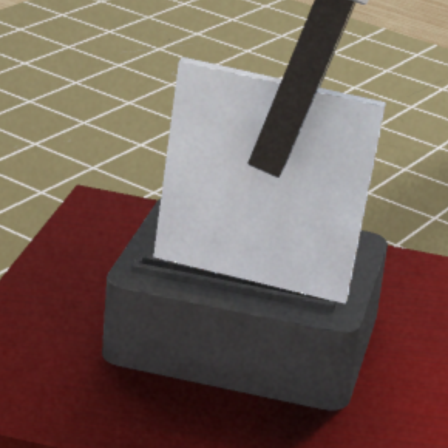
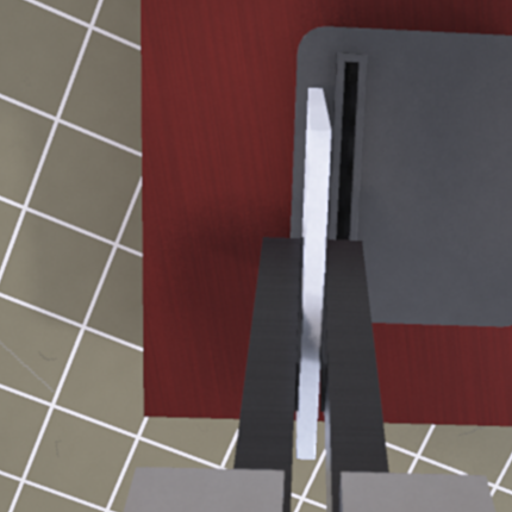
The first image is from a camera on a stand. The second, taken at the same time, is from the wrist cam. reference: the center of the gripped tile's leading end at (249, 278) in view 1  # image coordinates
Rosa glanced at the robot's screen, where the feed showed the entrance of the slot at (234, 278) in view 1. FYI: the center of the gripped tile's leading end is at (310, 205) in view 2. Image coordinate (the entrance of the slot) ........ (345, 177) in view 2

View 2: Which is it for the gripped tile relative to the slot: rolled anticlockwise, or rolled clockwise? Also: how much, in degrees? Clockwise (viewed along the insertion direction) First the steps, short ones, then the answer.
Across its leading end, its midline runs from (303, 205) to (316, 205)
Matched to the slot, that would run from (303, 205) to (316, 205)
So it's rolled about 0°
Answer: 0°

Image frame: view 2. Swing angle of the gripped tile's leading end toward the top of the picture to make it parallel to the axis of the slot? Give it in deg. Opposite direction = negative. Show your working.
Leading end at (310, 205)
50 mm back along its center line: (312, 274)
If it were straight, that would be at (311, 263)
The difference has a component of 11.7 px toward the bottom of the picture
At about 5.12 px/mm, that's 11.7 / 5.12 = 2.3 mm
Its tail end leans asin(2.3 / 50) = 3° that way, so its leading end points toward the top of the picture
Answer: -3

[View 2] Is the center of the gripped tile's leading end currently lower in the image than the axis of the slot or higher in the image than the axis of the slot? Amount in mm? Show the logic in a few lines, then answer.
Leading end at (310, 205), slot at (345, 177)
Gap along the axis ≈ 6.6 mm
Pushed straight in, it lands at (310, 200)
Its miss has a component of 22.1 px toward the bottom of the picture
Scale that way ≈ 3.74 px/mm
Offset = 22.1 / 3.74 = 5.9 mm
Answer: 5.9 mm lower
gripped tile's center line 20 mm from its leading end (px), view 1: (259, 219)
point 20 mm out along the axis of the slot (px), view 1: (240, 221)
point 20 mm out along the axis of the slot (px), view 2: (350, 192)
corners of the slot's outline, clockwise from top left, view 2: (344, 61), (359, 62), (347, 286), (333, 285)
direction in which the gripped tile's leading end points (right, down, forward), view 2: [-0.03, -0.25, 0.97]
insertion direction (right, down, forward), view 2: [-0.03, -0.21, 0.98]
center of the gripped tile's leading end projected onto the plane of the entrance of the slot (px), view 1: (247, 296)

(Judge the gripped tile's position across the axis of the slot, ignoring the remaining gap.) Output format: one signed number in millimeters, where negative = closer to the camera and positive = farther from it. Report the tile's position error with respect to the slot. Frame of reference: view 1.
-10.1

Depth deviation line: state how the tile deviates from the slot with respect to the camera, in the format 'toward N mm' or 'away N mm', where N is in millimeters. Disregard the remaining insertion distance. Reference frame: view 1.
toward 10.1 mm
